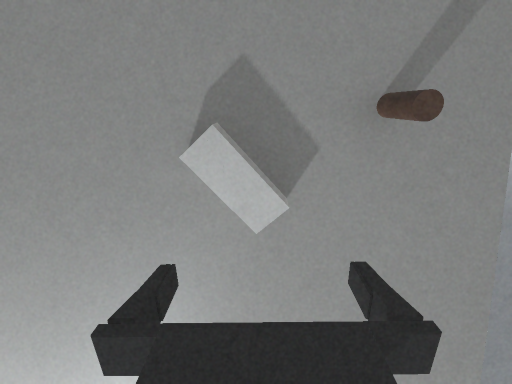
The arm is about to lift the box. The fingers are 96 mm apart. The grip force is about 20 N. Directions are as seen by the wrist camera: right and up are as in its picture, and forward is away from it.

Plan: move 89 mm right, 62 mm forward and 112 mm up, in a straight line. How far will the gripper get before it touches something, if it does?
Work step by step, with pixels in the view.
Path of the gripper's tip: [262, 273] to [370, 109]
Height above the table: 149 mm to 52 mm
After 143 mm, a finger hits the cylinder at [427, 108].
Answer: About 143 mm

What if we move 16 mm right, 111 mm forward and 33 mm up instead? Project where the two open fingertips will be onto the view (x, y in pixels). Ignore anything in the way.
[227, 205] and [323, 203]

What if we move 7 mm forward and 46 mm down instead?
[180, 347] and [344, 346]

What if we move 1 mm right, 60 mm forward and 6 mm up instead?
[201, 241] and [321, 240]

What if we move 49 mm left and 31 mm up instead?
[89, 219] and [260, 215]

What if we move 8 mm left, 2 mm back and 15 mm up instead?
[160, 249] and [335, 246]

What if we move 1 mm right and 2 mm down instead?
[179, 277] and [351, 275]

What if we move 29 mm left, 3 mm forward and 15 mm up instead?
[129, 247] and [296, 244]
